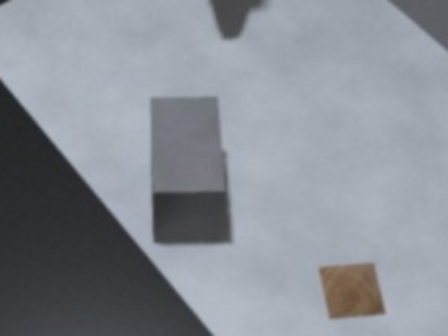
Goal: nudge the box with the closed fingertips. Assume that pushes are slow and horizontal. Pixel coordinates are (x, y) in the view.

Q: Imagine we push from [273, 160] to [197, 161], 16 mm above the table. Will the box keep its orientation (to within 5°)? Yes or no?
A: No
